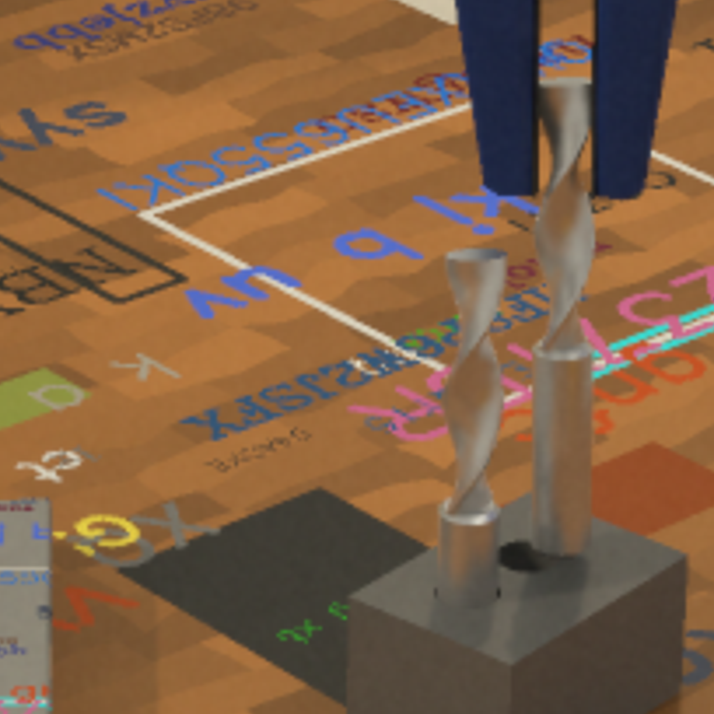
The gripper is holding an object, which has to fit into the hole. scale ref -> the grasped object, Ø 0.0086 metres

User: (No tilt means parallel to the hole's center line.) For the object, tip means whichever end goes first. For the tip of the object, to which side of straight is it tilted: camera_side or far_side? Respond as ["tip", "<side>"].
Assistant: ["tip", "camera_side"]

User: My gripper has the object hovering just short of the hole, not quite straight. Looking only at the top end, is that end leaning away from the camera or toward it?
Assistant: Away from the camera.

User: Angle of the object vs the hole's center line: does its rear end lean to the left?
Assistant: yes

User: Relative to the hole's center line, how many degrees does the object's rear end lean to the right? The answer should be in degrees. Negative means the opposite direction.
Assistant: -2

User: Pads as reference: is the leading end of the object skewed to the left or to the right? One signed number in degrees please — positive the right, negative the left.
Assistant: 0

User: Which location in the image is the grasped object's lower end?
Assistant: (560, 548)

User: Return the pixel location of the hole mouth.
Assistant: (527, 556)

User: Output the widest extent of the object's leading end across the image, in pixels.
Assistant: 48

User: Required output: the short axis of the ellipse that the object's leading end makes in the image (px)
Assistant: 19

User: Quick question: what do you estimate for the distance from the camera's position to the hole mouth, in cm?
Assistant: 63.9 cm

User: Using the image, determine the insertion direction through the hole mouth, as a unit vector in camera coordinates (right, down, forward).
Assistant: [-0.07, 0.89, 0.45]

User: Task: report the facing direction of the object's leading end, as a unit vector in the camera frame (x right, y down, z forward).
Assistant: [-0.04, 0.93, 0.37]

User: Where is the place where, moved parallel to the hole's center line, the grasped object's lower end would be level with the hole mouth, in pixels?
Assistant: (560, 557)

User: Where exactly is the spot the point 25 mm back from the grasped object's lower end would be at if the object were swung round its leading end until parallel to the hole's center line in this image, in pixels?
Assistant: (567, 394)
